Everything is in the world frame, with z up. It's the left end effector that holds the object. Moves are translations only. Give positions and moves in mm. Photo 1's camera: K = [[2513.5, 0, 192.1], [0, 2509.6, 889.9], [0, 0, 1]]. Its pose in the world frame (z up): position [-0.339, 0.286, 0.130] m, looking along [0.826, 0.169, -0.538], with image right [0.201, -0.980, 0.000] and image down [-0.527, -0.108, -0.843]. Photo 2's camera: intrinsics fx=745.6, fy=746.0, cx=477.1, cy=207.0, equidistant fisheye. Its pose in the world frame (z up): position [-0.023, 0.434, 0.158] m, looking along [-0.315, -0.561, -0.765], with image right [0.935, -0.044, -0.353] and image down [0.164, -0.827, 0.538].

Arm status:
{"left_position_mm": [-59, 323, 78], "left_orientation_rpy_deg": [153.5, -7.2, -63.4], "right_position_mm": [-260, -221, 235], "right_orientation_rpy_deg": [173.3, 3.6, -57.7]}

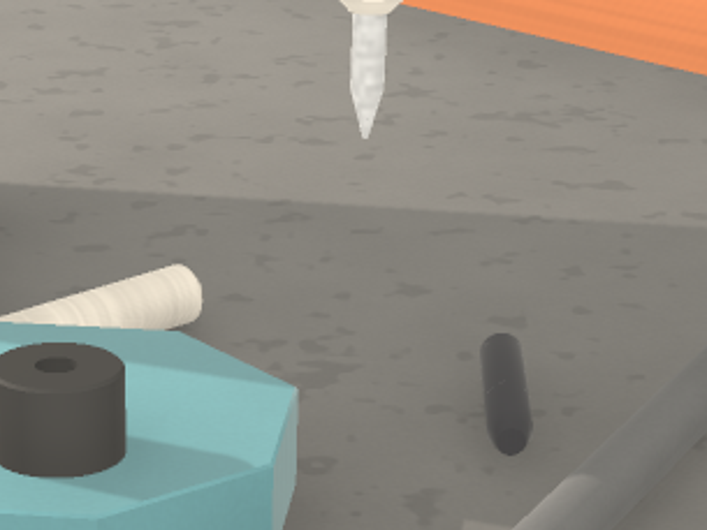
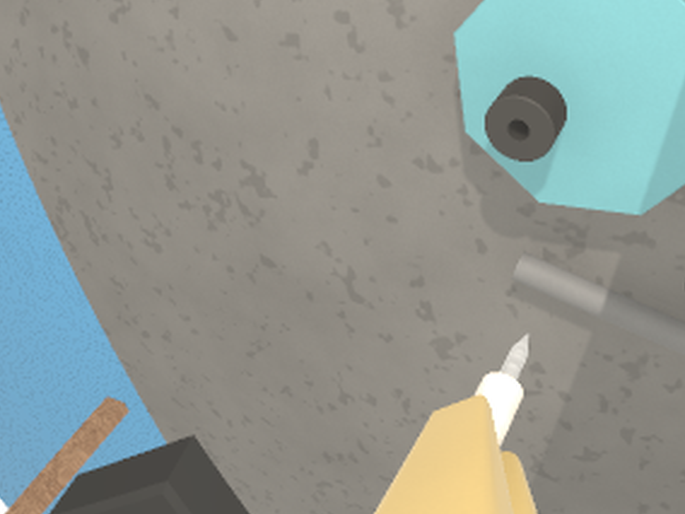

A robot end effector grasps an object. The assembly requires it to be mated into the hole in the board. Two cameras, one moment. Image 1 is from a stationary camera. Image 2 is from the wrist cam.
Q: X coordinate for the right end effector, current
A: -260

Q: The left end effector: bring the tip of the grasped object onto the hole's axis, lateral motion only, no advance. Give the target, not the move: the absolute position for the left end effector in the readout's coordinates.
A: [-69, 357, 78]

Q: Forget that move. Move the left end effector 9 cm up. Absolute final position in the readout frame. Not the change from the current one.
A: [-59, 323, 168]
